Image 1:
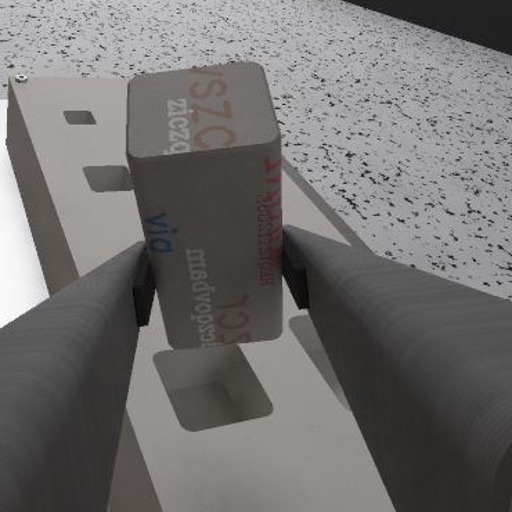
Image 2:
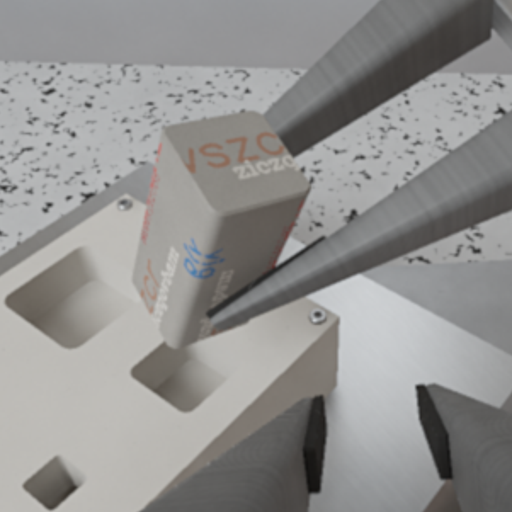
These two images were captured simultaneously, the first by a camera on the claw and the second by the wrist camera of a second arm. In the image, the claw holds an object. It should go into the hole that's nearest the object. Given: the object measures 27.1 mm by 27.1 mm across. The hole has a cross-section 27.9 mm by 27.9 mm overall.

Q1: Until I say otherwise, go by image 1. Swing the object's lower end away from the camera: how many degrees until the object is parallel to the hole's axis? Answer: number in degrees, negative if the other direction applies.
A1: -16
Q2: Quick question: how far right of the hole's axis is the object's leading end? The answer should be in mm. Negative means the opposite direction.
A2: -3.7
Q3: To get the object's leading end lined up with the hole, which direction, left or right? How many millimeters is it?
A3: Right, 3.7 mm
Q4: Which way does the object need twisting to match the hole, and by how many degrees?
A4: Counterclockwise, 18°
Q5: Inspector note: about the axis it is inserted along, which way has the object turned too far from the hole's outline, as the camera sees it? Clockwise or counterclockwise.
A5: clockwise
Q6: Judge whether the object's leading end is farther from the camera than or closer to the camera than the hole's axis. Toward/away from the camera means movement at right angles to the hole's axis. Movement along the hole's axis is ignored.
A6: Closer
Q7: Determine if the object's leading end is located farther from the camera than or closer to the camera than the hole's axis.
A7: Closer
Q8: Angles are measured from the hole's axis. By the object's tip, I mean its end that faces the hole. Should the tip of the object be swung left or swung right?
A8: It should be swung left.
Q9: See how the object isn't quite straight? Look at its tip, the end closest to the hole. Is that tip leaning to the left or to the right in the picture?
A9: Right
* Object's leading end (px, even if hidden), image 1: (220, 298)
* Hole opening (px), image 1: (211, 382)
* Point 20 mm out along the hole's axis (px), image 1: (227, 330)
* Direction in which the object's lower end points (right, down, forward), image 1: [0.11, 0.73, 0.67]
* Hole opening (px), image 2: (186, 367)
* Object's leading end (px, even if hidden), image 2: (191, 299)
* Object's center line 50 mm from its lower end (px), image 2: (229, 183)
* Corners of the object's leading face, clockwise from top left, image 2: (130, 277), (209, 253), (251, 321), (171, 350)
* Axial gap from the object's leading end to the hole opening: 34.1 mm
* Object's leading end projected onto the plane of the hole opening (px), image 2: (205, 371)
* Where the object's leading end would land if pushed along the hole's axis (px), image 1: (194, 392)
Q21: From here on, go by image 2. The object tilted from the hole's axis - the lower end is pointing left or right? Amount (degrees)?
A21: Left, 16°
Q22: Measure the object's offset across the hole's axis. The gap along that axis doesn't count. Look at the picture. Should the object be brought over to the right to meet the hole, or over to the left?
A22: left
